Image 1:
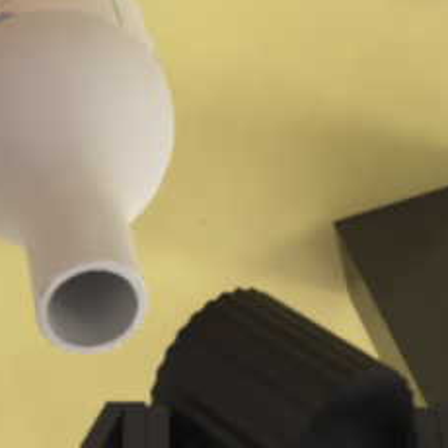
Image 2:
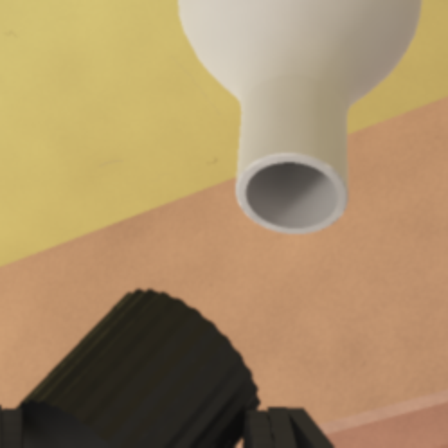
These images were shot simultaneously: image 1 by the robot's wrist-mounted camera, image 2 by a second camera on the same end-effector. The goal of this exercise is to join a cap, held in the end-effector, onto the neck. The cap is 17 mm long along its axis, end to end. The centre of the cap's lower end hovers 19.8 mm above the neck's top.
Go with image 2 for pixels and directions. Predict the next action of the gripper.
Tilt the cap's rear end 30.6 degrees to the right and 2.4 degrees toward the viewer, pivoting on its leading end. Move the cap 9.9 mm to the right and 5.4 mm toward the viewer. Then slide it straight on.
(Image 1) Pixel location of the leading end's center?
[219, 375]
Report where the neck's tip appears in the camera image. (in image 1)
[92, 308]
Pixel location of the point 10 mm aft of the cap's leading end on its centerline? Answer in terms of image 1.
[294, 426]
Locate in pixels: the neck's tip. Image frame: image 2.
[291, 195]
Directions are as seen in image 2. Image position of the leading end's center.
[186, 360]
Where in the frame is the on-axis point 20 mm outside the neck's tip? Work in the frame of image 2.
[287, 339]
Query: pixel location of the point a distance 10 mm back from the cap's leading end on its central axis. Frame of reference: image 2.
[127, 427]
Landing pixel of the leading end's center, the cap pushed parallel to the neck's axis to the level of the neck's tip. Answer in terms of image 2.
[201, 220]
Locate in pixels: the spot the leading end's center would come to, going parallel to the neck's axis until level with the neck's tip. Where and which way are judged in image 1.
[179, 254]
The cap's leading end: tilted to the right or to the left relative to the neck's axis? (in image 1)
left
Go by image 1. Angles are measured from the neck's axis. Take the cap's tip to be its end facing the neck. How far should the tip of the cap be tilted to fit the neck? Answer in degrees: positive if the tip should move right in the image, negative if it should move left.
+30.5°
